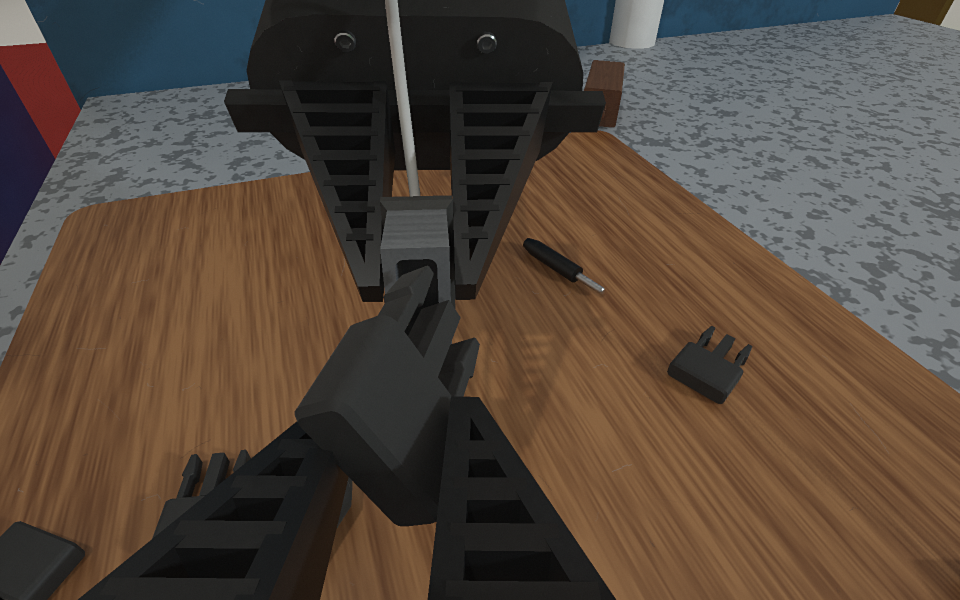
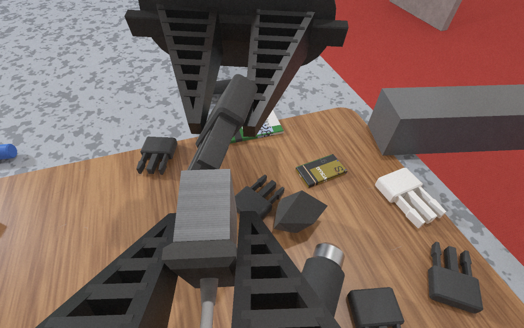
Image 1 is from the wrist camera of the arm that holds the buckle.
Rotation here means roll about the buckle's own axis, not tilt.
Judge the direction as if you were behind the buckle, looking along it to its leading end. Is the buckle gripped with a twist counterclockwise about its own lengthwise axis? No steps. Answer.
Yes

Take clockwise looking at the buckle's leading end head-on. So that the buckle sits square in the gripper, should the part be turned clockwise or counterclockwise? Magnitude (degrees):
29° counterclockwise

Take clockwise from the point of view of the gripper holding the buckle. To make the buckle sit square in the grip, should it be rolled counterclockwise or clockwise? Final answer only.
Clockwise
